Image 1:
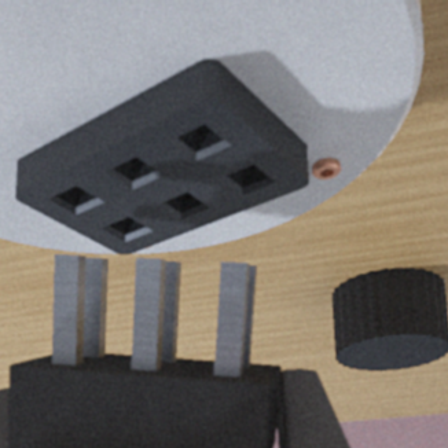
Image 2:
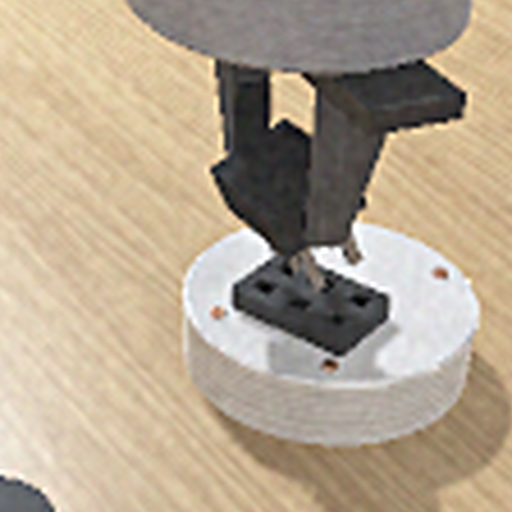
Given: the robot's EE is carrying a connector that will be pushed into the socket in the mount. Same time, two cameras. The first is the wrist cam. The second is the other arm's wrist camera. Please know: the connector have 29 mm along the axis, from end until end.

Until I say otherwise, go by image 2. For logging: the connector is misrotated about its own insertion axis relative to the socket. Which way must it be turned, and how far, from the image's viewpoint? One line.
counterclockwise 27 degrees
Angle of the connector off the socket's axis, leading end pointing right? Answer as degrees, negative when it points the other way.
24
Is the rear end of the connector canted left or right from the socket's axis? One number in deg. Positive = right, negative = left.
-24
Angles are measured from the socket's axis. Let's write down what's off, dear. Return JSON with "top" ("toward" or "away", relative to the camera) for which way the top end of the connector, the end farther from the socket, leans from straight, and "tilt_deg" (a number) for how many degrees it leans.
{"top": "toward", "tilt_deg": 6}
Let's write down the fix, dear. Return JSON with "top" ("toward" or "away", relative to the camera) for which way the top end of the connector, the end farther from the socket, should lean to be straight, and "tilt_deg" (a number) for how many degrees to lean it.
{"top": "away", "tilt_deg": 6}
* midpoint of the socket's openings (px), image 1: (160, 190)
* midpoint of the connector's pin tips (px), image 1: (160, 260)
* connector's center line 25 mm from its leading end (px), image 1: (152, 424)
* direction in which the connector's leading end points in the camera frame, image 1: [0.05, -0.98, -0.18]
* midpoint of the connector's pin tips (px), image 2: (315, 255)
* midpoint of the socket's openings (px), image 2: (312, 292)
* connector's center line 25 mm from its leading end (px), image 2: (282, 178)
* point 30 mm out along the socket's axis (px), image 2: (321, 193)
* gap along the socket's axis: 11.6 mm
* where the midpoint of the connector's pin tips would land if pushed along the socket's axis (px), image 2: (312, 292)
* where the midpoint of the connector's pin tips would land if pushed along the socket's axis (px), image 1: (159, 190)
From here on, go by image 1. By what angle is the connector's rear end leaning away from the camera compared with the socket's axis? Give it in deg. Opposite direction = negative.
25
